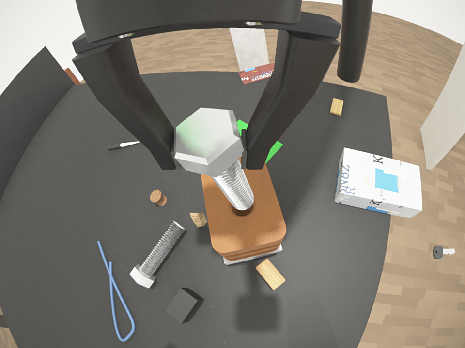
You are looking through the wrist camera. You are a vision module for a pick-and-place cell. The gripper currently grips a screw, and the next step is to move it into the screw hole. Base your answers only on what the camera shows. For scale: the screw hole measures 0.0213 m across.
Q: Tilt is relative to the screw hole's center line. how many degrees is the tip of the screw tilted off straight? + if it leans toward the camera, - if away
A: -2.7°
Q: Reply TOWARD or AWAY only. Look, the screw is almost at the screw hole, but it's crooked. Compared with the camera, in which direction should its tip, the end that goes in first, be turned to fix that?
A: TOWARD
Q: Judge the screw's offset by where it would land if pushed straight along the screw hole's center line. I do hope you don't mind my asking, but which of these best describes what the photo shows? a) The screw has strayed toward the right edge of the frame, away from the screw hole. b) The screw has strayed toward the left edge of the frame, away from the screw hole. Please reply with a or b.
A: a
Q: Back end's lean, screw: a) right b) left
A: b
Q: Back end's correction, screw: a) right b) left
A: a
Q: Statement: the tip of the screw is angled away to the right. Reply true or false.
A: true
